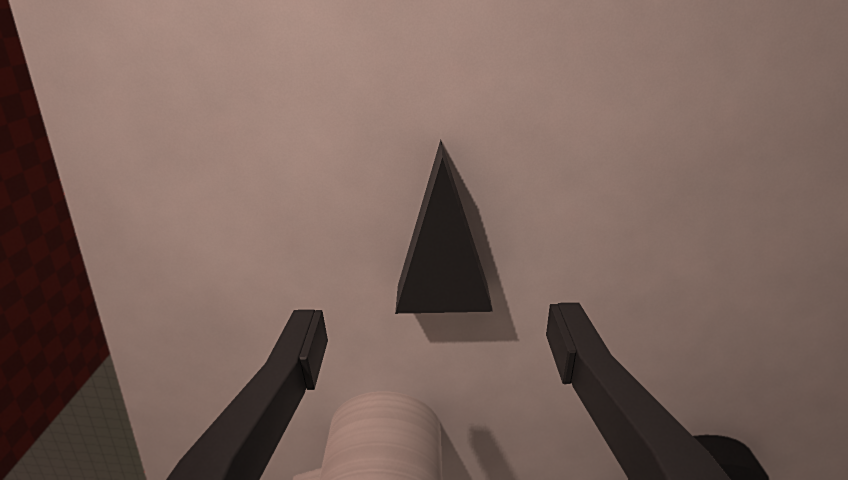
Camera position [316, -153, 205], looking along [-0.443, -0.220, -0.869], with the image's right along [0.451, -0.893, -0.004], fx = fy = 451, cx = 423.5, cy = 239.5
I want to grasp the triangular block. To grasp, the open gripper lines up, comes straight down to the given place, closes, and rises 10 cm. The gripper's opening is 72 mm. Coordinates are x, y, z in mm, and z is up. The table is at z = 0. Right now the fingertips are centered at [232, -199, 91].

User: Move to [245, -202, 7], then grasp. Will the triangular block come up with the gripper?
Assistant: Yes.

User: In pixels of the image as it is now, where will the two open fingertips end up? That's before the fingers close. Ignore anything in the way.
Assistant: [375, 193] and [526, 188]

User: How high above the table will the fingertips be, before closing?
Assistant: 7 mm

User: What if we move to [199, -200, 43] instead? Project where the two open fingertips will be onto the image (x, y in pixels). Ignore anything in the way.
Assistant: [322, 306] and [481, 302]

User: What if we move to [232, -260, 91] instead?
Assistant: [485, 384] and [689, 379]

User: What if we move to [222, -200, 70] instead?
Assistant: [327, 306] and [519, 301]

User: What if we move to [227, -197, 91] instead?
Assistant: [313, 334] and [531, 329]
